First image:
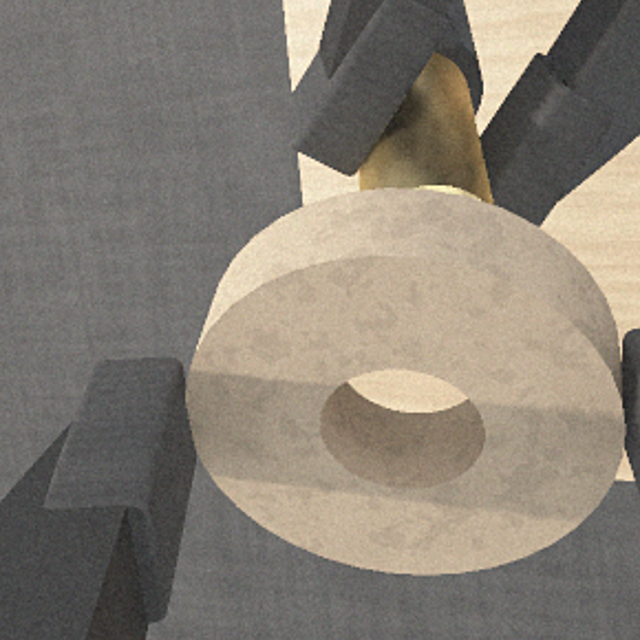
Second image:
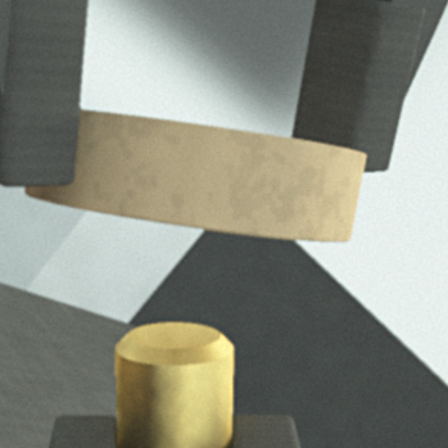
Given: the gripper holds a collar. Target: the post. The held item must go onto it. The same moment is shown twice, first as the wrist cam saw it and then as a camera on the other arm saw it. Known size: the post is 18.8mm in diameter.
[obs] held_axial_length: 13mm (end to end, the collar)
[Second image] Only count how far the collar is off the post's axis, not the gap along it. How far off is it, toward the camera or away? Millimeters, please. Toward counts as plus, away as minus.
-4.3 mm
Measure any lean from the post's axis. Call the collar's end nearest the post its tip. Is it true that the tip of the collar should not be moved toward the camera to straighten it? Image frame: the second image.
Yes
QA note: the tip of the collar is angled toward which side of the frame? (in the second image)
Left
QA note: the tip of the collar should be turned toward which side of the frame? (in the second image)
Right
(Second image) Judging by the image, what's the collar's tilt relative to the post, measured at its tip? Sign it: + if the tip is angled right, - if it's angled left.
-8°
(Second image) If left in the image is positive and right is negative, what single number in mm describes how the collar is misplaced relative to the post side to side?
-2.1 mm
